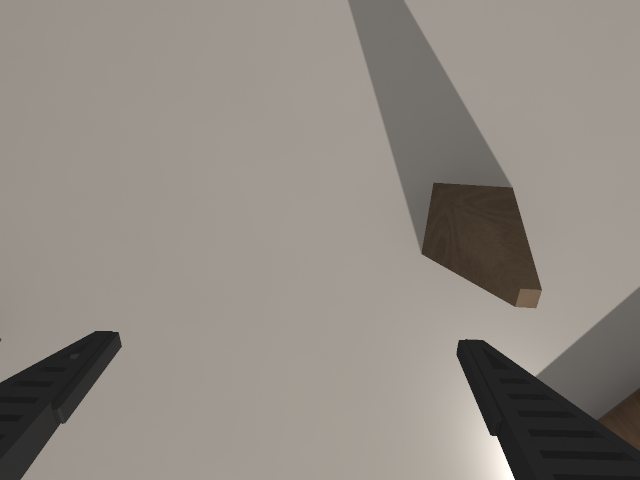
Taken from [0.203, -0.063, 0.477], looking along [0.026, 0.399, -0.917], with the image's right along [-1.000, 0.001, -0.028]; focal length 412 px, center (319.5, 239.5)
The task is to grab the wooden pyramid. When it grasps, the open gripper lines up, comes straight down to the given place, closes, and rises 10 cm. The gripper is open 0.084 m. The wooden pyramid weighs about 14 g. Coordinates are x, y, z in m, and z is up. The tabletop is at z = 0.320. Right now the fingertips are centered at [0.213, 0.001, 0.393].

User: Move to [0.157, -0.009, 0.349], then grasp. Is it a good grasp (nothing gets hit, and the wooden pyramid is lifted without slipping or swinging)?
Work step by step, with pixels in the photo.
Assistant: Open fingertips: [340, 235] and [593, 240]
Their height above the table: 0.029 m
Way in: clear.
The fingers overlap it by 0.029 m from their tips.
Width at the pads: 0.017 m
Once gripped, the pads press on it about 10° from head-on.
Weight: about 14 g
Center of mass: [479, 239], 0.005 m horizontally from the middle of where it's gripped
The pads can hold that.
Answer: Yes.
